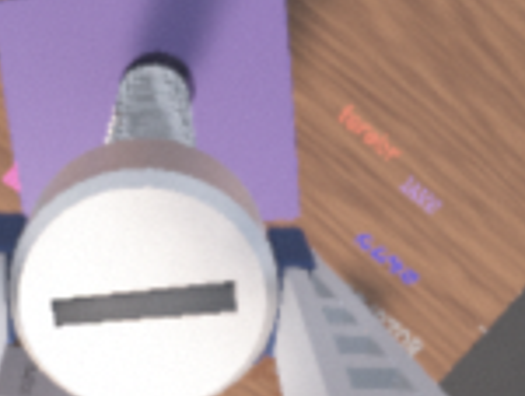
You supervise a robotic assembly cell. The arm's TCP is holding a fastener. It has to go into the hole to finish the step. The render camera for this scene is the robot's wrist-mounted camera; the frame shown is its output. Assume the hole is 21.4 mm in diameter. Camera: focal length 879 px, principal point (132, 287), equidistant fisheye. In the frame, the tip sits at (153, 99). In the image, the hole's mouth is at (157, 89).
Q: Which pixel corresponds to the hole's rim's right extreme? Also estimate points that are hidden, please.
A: (195, 89)

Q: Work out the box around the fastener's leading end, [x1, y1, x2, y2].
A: [120, 67, 186, 131]

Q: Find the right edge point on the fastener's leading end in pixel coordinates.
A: (186, 100)

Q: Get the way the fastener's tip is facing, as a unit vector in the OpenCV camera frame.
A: [0.03, -0.42, 0.91]

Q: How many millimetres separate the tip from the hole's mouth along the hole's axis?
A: Can't tell exactly when looking along the axis: probably 0 to 22 mm. A side view would help.

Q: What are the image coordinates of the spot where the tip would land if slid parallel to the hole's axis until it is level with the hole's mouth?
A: (153, 95)

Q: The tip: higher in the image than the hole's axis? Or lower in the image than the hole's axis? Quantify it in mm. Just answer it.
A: 2 mm lower

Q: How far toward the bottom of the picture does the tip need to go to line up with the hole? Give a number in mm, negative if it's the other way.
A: -2

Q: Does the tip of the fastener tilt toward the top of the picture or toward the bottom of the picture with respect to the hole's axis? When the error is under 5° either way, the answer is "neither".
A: neither

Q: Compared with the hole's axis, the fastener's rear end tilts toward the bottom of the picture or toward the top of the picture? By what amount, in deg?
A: 3° down
